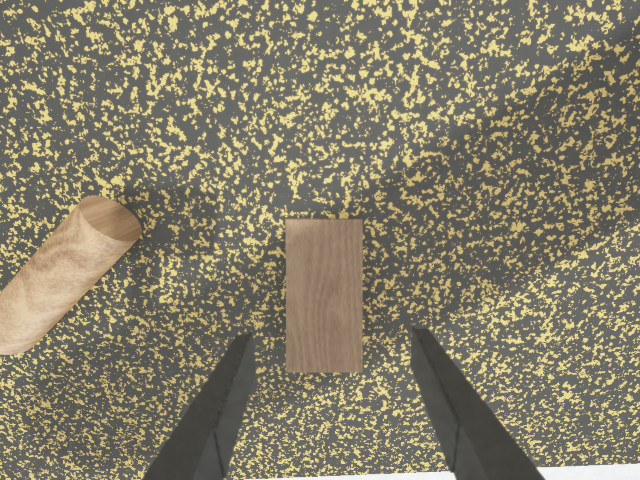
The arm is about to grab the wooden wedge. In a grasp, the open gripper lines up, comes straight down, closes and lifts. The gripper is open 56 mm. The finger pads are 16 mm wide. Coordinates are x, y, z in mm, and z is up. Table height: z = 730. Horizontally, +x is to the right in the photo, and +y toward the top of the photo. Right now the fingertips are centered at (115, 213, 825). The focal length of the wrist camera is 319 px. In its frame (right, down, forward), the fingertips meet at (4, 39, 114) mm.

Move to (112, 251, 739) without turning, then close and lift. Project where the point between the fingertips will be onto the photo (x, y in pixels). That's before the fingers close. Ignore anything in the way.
(323, 199)

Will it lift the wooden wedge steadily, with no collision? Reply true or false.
false
